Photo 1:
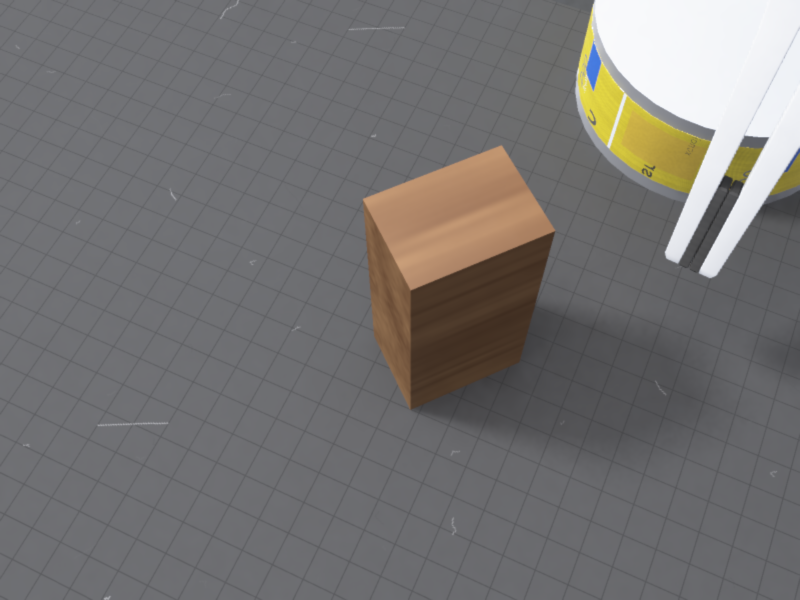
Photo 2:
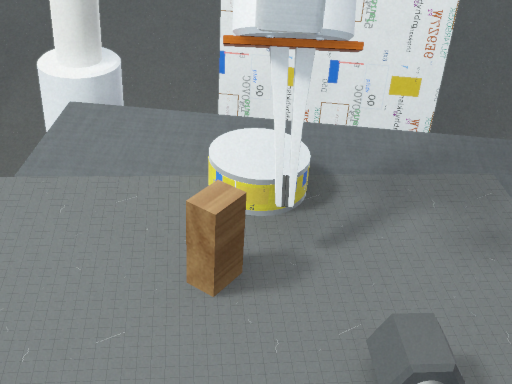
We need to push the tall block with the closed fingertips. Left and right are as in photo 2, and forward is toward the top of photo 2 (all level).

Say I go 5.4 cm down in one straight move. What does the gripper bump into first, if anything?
The table
